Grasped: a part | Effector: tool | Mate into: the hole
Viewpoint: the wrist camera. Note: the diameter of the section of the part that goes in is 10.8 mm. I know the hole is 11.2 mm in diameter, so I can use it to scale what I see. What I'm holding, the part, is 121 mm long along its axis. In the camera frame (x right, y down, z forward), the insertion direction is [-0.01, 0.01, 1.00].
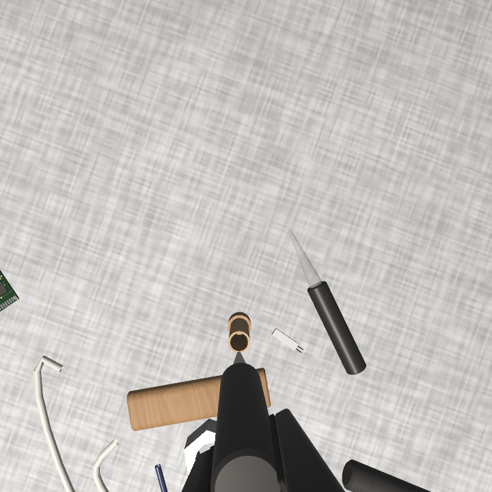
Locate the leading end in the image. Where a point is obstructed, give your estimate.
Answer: [238, 353]

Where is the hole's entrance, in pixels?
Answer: [239, 342]

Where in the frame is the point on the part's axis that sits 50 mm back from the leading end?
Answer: [240, 384]

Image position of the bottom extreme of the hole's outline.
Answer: [239, 351]

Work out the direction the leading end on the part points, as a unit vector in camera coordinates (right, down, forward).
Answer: [-0.03, 0.03, 1.00]

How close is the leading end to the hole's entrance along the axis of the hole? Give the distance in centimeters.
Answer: Can't tell exactly when looking along the axis: about 3.40 to 6.00 cm. A side view would settle it.

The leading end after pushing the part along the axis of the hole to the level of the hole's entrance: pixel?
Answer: [239, 337]

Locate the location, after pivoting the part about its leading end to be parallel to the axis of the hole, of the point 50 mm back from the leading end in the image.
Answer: [238, 386]

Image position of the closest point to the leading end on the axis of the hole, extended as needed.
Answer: [238, 359]

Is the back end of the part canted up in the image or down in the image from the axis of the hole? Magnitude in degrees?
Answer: up, 1°

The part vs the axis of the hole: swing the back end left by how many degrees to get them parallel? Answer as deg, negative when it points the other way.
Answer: 1

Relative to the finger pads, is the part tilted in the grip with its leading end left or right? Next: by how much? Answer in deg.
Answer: left, 3°

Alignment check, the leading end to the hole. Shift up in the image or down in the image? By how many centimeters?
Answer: down, 0.29 cm

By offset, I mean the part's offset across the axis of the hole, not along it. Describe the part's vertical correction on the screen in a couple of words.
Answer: Move it down
